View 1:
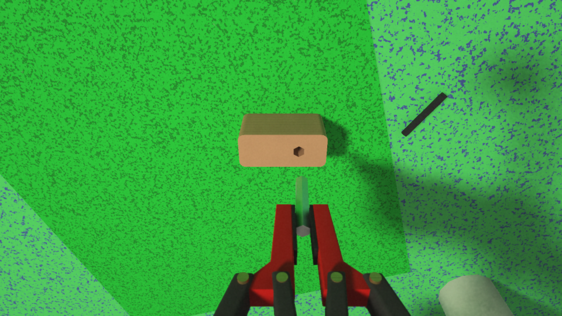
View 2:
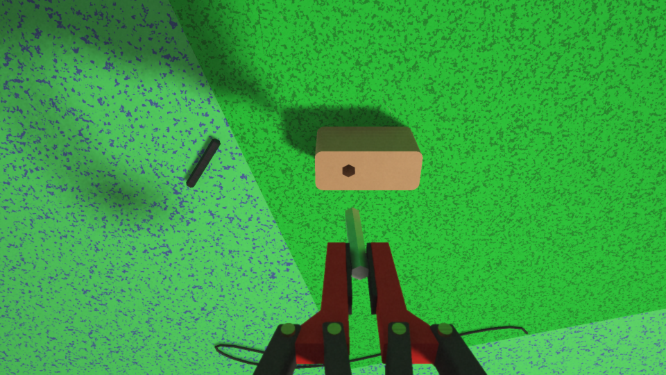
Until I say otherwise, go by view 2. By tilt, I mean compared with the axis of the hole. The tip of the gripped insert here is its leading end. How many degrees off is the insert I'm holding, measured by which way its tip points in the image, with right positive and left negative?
-2°

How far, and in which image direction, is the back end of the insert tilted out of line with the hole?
2° to the right

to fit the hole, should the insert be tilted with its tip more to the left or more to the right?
right

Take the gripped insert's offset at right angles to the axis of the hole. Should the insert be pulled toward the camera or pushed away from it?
pulled

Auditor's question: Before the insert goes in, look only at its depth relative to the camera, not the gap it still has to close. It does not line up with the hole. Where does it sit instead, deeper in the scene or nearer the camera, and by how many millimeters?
Deeper in the scene, 3 mm

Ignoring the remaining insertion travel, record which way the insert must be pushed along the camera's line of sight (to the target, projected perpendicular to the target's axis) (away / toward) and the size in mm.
Toward, 3 mm
